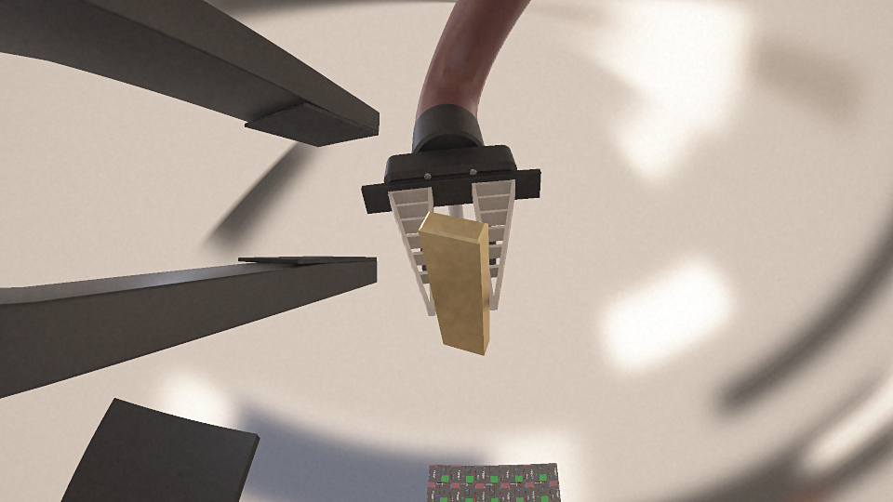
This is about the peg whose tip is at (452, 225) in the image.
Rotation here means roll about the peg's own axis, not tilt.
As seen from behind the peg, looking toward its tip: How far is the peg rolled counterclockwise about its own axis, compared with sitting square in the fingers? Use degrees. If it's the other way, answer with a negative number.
24
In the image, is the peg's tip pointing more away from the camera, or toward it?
Toward
